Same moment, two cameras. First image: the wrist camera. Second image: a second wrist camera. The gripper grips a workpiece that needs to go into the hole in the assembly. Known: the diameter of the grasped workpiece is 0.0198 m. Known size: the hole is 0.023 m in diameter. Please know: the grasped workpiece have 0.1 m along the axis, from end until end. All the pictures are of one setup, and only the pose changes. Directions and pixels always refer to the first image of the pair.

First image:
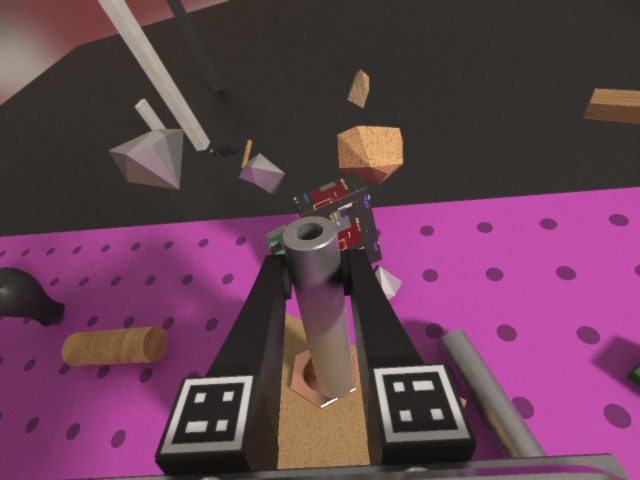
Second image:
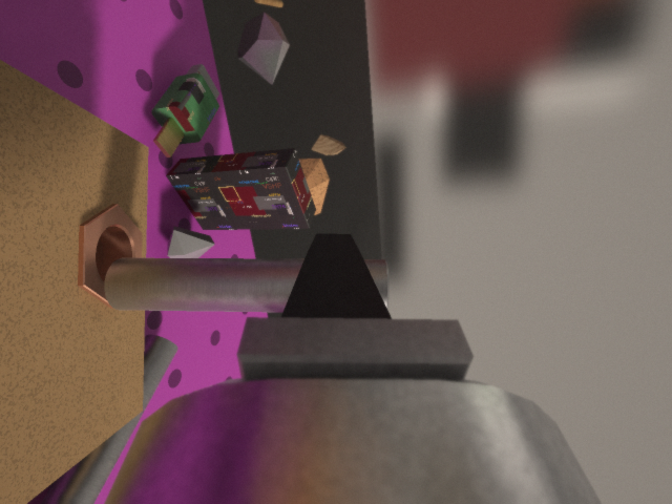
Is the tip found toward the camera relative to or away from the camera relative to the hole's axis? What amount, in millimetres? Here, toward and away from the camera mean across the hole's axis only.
9.4 mm toward
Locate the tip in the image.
(335, 380)
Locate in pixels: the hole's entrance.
(323, 371)

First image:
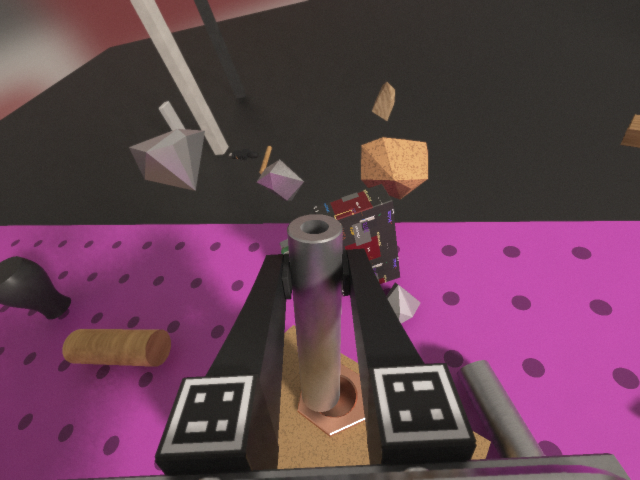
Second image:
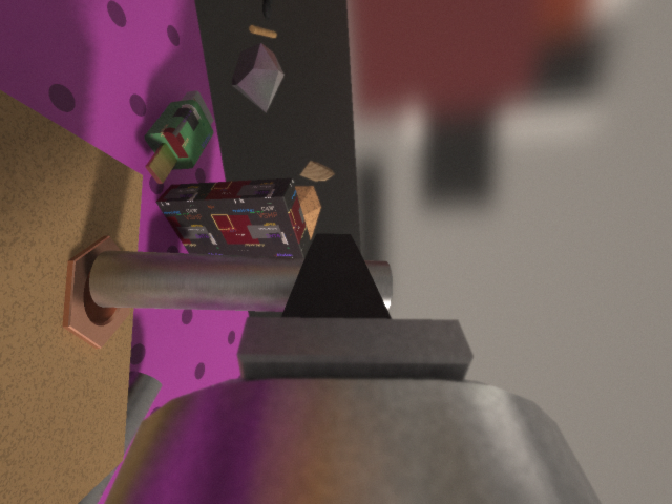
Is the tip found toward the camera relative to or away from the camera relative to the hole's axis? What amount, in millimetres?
0.8 mm toward
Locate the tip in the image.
(320, 393)
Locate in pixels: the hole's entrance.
(334, 394)
